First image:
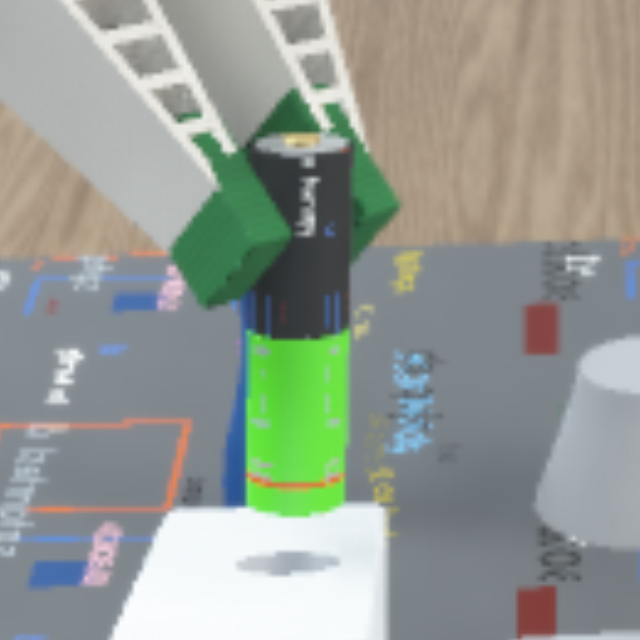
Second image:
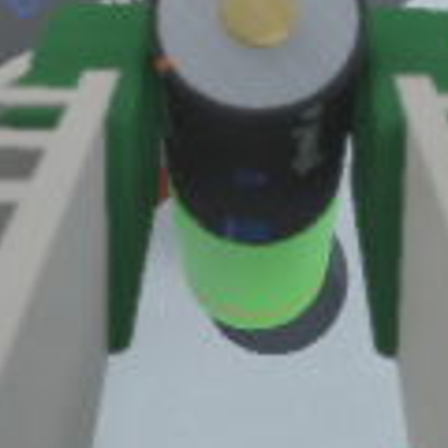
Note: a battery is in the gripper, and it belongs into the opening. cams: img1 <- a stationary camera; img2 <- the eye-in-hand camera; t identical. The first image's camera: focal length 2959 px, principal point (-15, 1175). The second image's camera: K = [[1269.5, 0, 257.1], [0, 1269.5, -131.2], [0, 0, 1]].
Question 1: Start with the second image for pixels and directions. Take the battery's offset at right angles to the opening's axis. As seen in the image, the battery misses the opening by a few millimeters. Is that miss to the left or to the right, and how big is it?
To the left, 1.9 mm
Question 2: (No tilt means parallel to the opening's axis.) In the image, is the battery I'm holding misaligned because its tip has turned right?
No
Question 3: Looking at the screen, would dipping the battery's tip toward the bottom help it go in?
No
